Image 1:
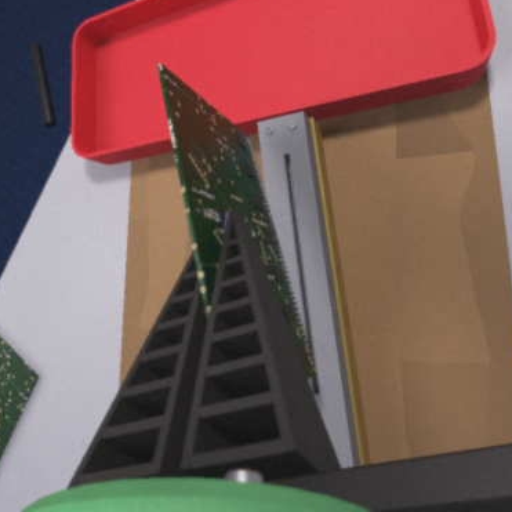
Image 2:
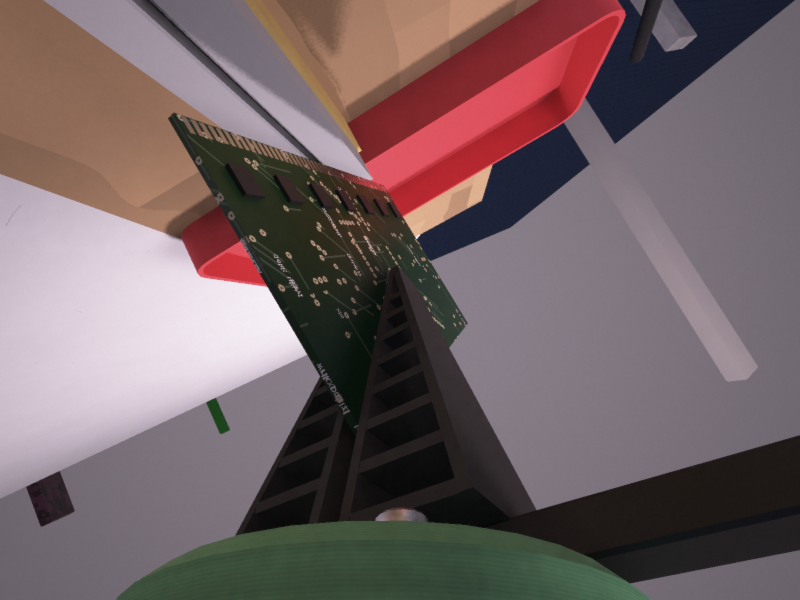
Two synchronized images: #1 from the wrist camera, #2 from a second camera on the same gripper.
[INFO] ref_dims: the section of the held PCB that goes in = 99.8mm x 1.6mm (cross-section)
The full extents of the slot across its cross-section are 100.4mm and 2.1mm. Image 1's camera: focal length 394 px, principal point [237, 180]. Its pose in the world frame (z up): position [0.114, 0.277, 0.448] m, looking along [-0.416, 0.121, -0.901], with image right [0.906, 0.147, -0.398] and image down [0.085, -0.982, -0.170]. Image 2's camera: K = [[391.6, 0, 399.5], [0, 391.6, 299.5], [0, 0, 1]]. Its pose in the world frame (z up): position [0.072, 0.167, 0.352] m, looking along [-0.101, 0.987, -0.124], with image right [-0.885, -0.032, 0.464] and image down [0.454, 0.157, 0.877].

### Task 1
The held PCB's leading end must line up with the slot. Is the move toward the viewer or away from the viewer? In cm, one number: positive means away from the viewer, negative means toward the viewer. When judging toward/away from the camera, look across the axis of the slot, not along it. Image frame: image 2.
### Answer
-0.95

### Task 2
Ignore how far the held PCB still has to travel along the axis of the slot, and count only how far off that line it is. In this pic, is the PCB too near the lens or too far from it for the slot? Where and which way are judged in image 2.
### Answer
Too far

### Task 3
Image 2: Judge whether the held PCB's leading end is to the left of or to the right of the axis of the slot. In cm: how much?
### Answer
Right, 0.70 cm

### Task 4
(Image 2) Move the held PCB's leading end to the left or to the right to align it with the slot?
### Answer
Left

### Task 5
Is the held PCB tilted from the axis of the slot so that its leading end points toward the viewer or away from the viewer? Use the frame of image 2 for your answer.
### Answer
Toward

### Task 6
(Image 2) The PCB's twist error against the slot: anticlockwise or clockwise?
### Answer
The twist error is anticlockwise.

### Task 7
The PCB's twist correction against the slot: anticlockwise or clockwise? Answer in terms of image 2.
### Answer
The twist correction is clockwise.

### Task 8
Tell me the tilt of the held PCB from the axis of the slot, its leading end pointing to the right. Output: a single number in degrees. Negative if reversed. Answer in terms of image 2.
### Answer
-3.5

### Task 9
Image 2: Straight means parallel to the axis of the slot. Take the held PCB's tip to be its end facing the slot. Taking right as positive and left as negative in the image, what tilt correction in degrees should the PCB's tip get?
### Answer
3.5°
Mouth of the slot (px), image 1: [300, 266]
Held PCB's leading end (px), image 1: [277, 241]
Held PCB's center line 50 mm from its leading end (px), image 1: [217, 221]
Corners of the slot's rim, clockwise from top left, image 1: [284, 159], [289, 158], [318, 388], [313, 388]
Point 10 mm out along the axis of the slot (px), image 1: [294, 267]
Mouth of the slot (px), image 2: [266, 116]
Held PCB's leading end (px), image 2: [319, 164]
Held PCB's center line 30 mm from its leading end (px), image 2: [372, 252]
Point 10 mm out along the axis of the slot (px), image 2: [281, 147]
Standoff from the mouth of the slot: 1.39 cm
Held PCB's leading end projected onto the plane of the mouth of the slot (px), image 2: [298, 125]
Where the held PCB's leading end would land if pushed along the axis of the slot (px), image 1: [286, 242]

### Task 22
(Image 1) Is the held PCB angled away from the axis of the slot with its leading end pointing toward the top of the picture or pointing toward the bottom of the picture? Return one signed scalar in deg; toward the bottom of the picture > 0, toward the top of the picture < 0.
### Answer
+5.1

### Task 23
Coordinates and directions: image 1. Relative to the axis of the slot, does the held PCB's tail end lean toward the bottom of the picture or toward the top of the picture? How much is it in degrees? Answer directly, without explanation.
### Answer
Up, 5.1 degrees

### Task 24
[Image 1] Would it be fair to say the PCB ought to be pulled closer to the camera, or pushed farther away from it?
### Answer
pulled

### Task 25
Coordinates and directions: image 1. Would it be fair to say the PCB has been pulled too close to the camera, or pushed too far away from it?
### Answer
pushed

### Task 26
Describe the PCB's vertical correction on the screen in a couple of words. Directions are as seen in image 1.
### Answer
Move it down

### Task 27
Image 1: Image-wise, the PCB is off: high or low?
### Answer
High
